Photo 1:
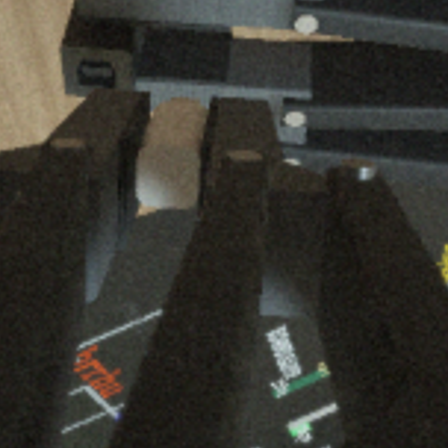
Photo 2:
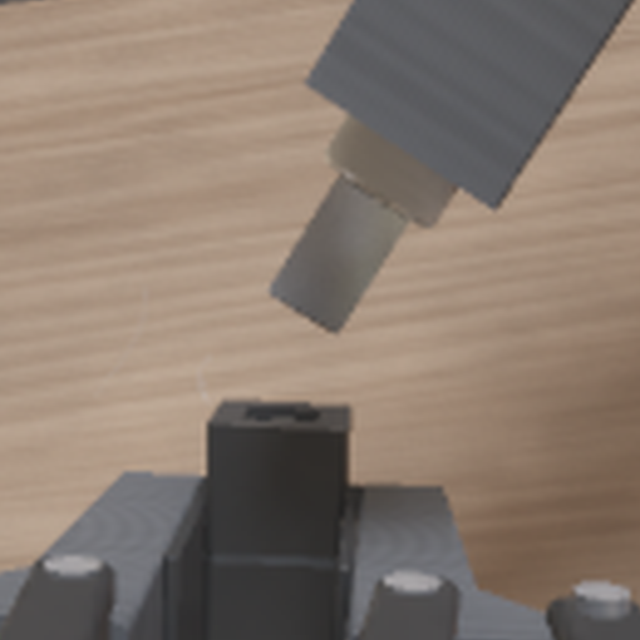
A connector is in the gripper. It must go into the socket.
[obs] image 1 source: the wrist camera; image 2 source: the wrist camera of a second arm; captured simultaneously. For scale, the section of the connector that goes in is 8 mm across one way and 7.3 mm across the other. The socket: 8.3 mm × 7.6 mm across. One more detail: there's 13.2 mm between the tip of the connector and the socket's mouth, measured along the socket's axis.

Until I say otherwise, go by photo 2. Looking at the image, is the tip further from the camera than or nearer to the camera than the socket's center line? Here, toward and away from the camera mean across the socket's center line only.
Nearer
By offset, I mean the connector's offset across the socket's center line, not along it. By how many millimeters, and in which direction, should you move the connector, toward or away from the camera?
20 mm away from the camera
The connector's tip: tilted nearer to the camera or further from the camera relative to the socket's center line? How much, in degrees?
Further, 3.4°
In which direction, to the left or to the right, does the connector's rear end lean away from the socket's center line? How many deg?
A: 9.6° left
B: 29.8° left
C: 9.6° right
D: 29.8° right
D
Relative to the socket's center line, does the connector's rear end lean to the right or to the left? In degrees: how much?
Right, 29.8°
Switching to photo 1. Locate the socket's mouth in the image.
[96, 74]
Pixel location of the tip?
[185, 115]
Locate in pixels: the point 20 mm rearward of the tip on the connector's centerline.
[177, 143]
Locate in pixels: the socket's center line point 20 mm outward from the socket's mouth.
[79, 142]
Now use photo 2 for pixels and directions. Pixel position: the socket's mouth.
[282, 414]
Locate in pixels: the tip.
[304, 309]
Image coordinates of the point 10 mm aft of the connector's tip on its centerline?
[364, 213]
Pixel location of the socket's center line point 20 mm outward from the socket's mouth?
[288, 216]
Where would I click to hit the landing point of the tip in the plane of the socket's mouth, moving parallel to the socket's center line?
[299, 455]
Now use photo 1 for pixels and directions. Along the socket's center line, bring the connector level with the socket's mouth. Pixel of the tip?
[192, 70]
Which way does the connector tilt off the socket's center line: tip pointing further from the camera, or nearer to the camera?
Further
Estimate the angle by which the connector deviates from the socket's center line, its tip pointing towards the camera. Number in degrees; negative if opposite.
-29.8
